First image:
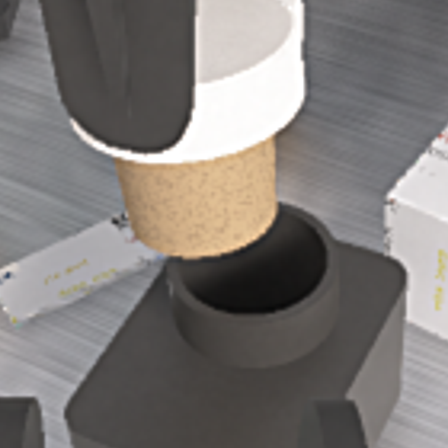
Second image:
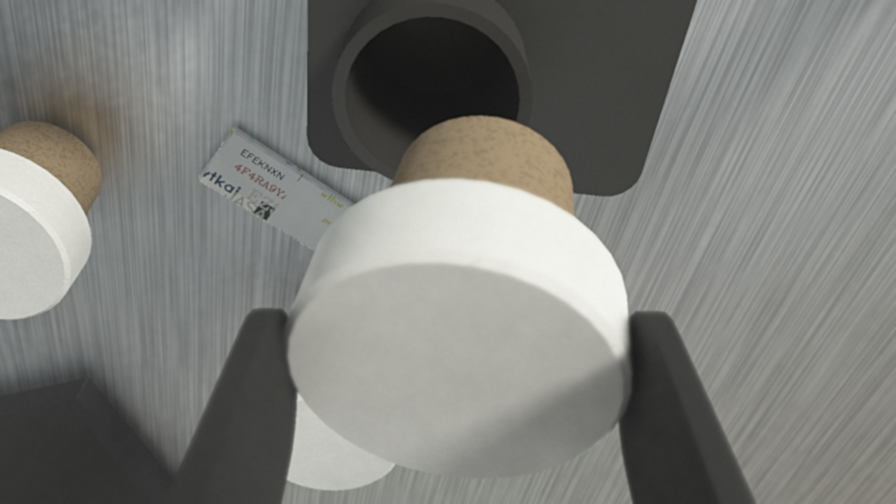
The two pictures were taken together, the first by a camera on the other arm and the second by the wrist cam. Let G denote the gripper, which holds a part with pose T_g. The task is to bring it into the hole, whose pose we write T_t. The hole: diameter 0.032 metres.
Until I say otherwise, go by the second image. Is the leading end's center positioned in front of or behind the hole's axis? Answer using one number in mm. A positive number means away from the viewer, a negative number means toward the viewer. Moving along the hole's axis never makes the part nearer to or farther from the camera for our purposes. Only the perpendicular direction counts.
6.5
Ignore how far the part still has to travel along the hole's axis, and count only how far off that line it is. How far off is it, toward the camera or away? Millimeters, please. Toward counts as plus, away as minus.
-6.5 mm
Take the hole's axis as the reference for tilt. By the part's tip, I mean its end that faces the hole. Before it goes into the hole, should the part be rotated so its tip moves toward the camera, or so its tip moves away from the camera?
It should be rotated so its tip moves away from the camera.
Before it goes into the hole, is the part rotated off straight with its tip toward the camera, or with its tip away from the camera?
It's rotated with its tip toward the camera.
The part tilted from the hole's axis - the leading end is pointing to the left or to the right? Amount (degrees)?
right, 7°
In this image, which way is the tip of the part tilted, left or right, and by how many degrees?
Right, 7 degrees
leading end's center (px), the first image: (202, 211)
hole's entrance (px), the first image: (252, 259)
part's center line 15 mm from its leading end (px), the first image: (193, 148)
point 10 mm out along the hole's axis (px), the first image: (250, 225)
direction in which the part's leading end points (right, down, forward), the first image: [0.14, 0.77, 0.62]
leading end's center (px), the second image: (483, 192)
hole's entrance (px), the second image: (432, 103)
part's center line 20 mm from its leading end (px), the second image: (469, 275)
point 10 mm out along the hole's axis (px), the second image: (430, 128)
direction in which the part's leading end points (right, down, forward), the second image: [0.13, -0.66, 0.74]
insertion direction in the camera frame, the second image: [0.01, -0.60, 0.80]
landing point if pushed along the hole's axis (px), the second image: (480, 134)
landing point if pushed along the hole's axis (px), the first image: (210, 282)
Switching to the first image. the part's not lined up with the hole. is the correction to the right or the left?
to the right
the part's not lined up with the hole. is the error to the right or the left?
to the left
